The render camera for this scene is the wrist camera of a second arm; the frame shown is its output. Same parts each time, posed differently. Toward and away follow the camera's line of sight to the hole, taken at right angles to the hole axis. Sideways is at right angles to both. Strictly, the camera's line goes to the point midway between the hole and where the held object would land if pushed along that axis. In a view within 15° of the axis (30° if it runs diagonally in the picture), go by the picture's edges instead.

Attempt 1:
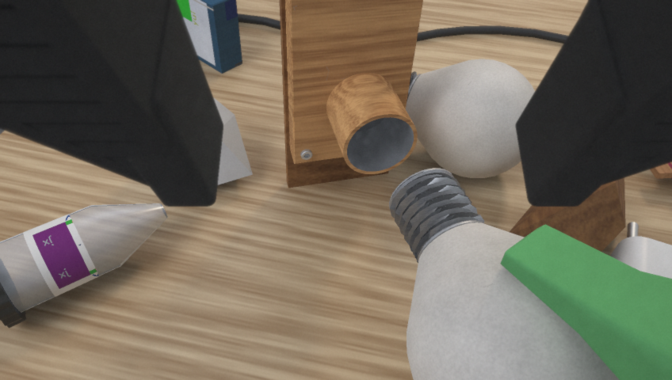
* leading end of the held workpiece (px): (421, 193)
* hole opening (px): (380, 145)
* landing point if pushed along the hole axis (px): (395, 143)
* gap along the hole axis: 27.7 mm

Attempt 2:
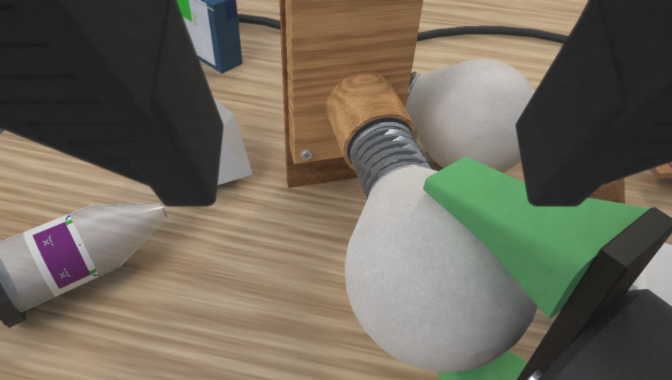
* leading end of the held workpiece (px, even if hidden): (381, 146)
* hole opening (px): (380, 145)
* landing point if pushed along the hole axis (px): (380, 145)
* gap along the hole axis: 0.7 mm

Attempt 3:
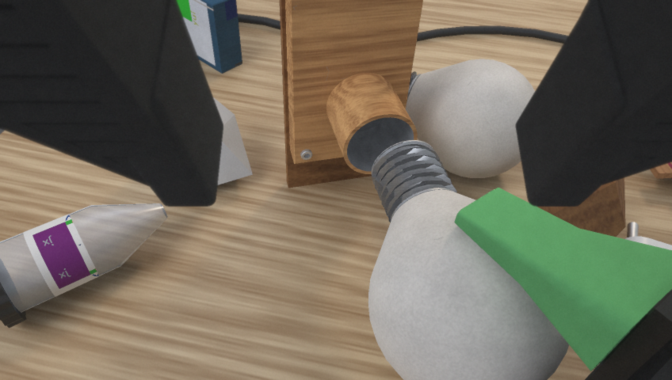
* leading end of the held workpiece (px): (403, 164)
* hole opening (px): (380, 145)
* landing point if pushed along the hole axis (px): (393, 144)
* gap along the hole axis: 11.6 mm

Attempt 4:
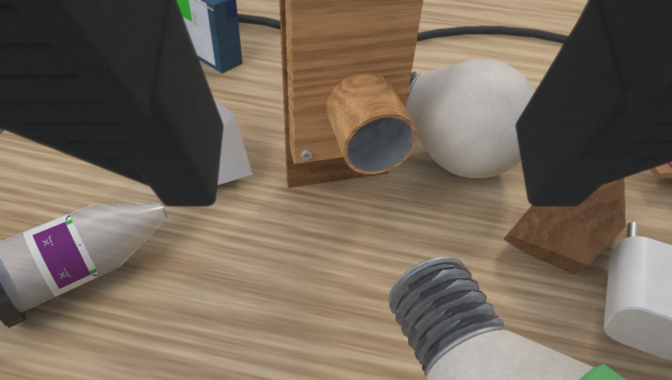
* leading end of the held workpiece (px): (425, 283)
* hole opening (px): (380, 145)
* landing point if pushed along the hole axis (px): (364, 144)
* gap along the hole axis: 64.8 mm

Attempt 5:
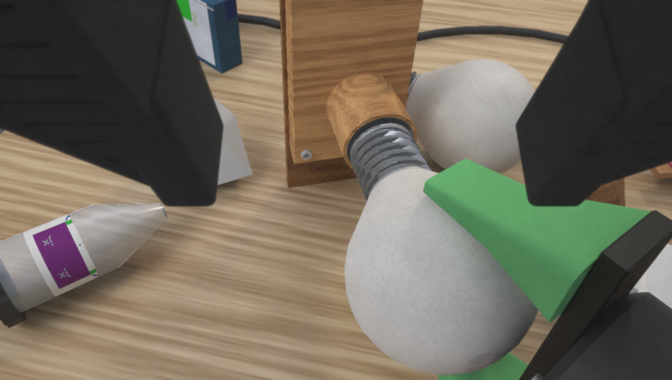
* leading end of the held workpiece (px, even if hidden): (380, 148)
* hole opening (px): (380, 145)
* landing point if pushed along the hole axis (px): (379, 145)
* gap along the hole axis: 1.5 mm

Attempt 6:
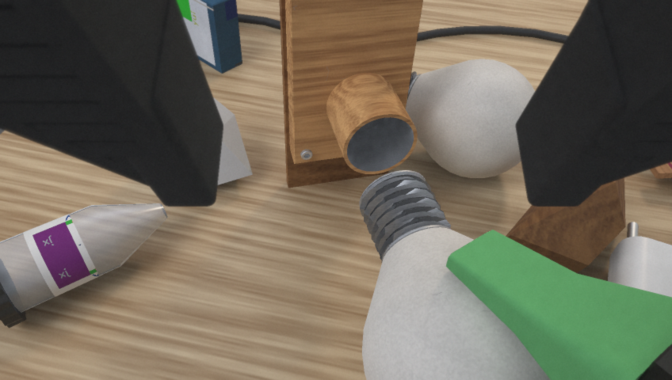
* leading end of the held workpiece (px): (392, 193)
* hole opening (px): (380, 145)
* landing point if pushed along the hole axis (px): (371, 148)
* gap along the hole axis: 25.0 mm
